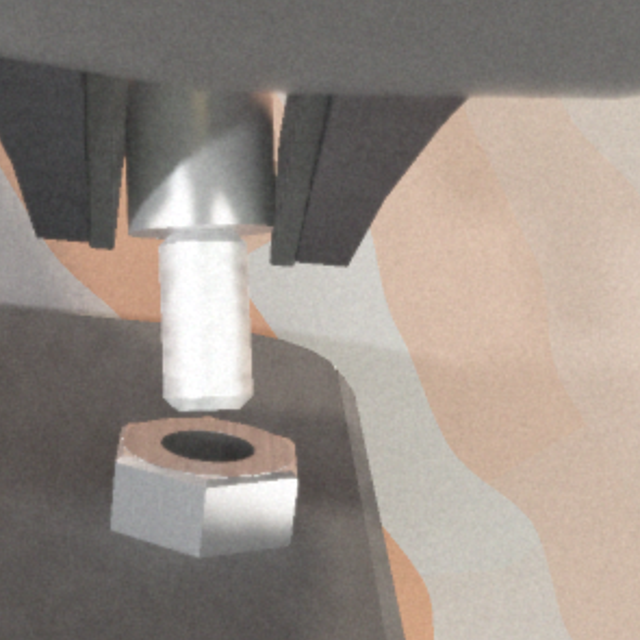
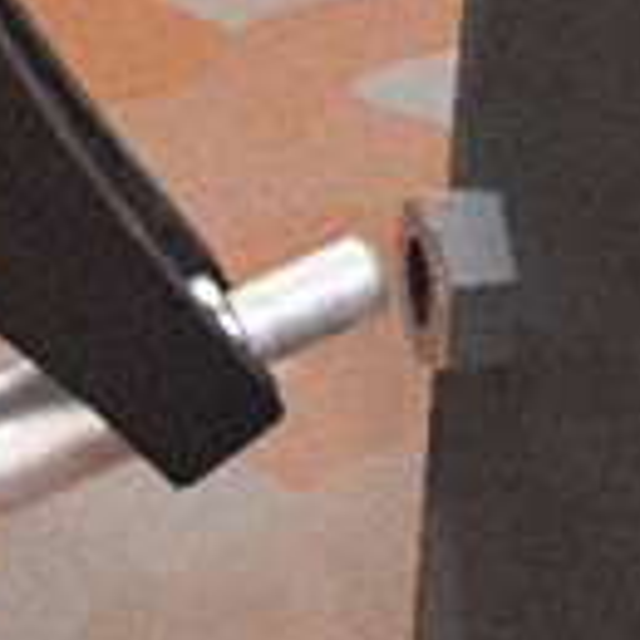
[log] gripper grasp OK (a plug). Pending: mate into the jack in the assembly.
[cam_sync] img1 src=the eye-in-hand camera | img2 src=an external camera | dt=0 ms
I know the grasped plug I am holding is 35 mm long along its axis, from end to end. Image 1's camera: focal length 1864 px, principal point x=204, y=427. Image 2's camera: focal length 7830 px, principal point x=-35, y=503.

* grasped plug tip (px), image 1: x=208, y=410
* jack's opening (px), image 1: x=208, y=446
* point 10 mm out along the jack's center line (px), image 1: x=223, y=293
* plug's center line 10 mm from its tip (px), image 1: x=203, y=248
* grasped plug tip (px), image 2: x=379, y=269
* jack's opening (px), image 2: x=419, y=282
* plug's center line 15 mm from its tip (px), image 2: x=174, y=363
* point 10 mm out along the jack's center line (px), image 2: x=273, y=296
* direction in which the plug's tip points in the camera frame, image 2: [0.90, -0.42, 0.12]
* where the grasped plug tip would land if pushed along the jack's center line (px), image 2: x=421, y=265
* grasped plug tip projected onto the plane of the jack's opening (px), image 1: x=204, y=454
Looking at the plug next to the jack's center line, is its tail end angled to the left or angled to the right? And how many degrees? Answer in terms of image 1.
8 degrees left
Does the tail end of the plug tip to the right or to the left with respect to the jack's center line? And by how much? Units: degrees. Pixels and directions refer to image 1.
8 degrees left
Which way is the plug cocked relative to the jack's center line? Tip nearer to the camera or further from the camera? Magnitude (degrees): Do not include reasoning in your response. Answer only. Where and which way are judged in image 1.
18 degrees nearer
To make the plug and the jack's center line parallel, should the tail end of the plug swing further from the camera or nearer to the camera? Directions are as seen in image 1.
nearer
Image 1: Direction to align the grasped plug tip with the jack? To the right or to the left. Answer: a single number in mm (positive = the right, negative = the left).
0
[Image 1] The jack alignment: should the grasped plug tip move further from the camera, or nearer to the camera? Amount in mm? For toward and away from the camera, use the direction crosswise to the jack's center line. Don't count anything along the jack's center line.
2 mm further
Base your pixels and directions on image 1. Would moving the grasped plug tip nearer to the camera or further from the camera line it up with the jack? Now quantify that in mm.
2 mm further
